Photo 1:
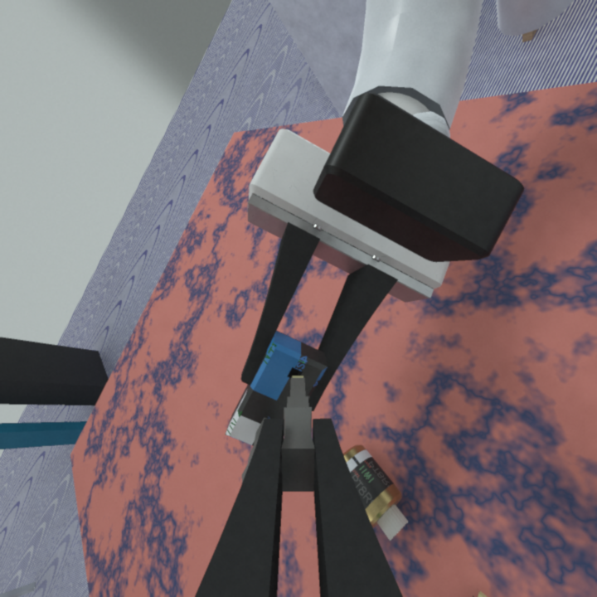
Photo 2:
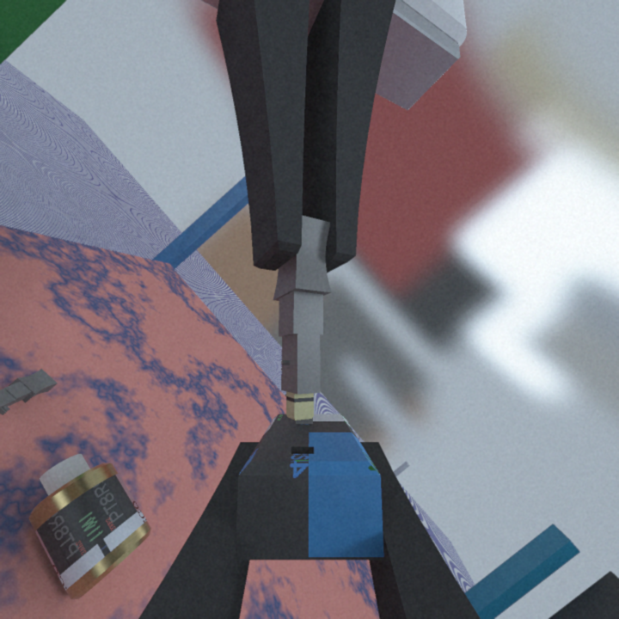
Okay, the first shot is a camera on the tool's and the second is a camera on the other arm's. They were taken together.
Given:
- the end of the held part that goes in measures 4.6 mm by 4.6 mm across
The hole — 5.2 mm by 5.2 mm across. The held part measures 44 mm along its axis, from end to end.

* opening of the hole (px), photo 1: (294, 374)
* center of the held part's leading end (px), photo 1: (297, 380)
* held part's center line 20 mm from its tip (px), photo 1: (297, 411)
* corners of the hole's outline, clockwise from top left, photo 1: (292, 367), (302, 371), (297, 381), (287, 376)
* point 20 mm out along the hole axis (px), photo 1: (294, 401)
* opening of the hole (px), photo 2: (302, 450)
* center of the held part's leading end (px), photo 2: (299, 417)
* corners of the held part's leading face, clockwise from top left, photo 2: (287, 417), (303, 415), (311, 418), (295, 420)
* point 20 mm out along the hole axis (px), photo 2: (302, 358)
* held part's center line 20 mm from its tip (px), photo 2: (300, 327)
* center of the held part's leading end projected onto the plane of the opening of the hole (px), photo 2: (299, 452)
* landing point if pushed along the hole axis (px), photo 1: (297, 371)
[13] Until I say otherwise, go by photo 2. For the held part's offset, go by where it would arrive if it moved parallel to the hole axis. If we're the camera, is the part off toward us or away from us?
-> toward us
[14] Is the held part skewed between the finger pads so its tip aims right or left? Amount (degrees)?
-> 0.0°
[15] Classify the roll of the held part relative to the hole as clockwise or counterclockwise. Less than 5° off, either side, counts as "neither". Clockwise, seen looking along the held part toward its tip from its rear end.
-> counterclockwise
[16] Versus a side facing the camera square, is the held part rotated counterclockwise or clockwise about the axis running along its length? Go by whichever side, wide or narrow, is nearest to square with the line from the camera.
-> counterclockwise
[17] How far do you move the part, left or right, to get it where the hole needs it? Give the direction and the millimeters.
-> 0.6 mm right
